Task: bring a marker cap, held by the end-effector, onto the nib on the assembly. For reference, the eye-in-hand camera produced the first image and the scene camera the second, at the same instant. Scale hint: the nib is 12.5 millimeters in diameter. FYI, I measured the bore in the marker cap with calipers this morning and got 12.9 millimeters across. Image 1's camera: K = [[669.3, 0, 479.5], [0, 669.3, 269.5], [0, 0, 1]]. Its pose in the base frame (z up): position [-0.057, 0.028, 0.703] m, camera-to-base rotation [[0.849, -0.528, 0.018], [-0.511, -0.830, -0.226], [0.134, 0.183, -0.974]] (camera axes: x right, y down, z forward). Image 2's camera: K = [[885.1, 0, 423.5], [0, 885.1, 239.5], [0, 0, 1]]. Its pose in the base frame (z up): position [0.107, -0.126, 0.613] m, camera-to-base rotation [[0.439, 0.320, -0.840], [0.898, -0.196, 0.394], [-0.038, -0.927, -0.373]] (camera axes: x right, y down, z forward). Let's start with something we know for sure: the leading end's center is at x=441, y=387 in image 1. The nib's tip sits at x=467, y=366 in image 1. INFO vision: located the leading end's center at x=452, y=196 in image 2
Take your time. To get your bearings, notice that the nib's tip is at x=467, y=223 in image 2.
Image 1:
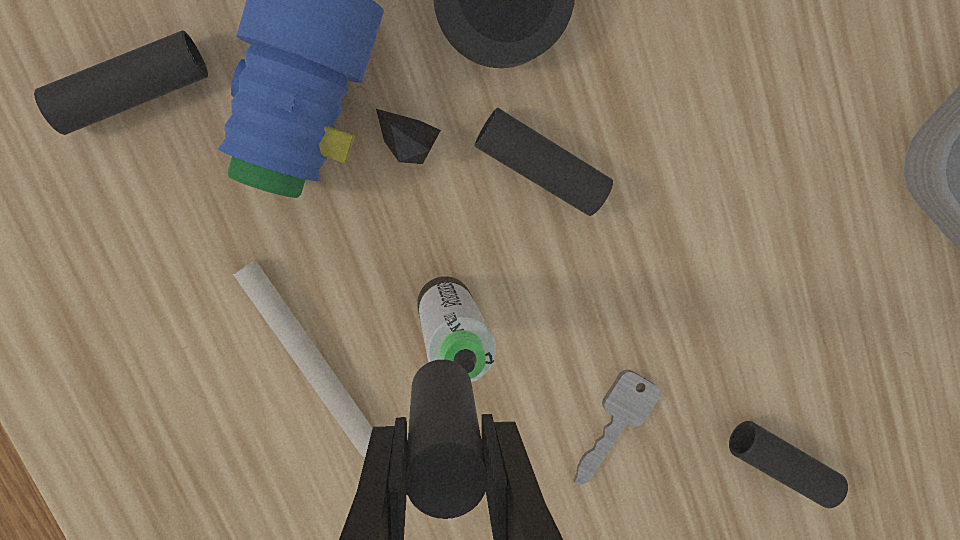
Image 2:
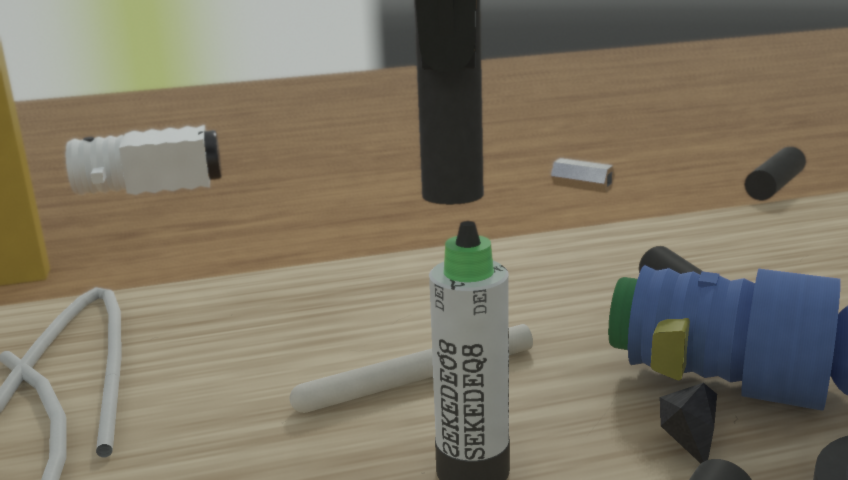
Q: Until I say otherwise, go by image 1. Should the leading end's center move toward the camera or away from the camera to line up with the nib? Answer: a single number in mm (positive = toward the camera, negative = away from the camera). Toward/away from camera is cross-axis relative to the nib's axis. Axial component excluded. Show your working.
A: Image 1: leading end at x=441, y=387, nib at x=467, y=366
Image 2: leading end at x=452, y=196, nib at x=467, y=223
Let g be the gap along the axis, d the offset away from image 1's camera, and s the offset to the right in image 1
s ≈ -7.9 mm
In image 1 it looks 2.8 mm out along the axis: 0.34 g + 0.94 d + 0.06 s = 2.8
In image 2 it looks 6.8 mm out along the axis: 0.93 g - 0.07 d - 0.35 s = 6.8
Solving: g = 4.5 mm, d = 1.9 mm
So: 1.9
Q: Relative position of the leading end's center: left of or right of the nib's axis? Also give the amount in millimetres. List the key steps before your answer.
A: Leading end at x=441, y=387, nib at x=467, y=366
Gap along the axis ≈ 4.5 mm
Pushed straight on, it lands at x=440, y=381
Its miss has a component of 30.1 px left
Scale that way ≈ 3.83 px/mm
Offset = 30.1 / 3.83 = 7.9 mm
So: Left, 7.9 mm
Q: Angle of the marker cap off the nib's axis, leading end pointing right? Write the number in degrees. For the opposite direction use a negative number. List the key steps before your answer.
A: Leading end at x=441, y=387
30 mm back along its center line: x=444, y=438
If it were straight, that would be at x=452, y=437
The difference has a component of 8.5 px left
At about 4.75 px/mm, that's 8.5 / 4.75 = 1.8 mm
Its tail end leans asin(1.8 / 30) = 3° that way, so its leading end points right
So: 3
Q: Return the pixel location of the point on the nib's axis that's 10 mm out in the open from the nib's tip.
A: x=472, y=379
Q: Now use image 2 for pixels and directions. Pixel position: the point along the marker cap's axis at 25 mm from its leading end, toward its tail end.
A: x=449, y=95
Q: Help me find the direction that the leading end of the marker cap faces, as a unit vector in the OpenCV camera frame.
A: [0.04, 0.95, 0.32]
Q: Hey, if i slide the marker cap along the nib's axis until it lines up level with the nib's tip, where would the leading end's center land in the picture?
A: x=453, y=213
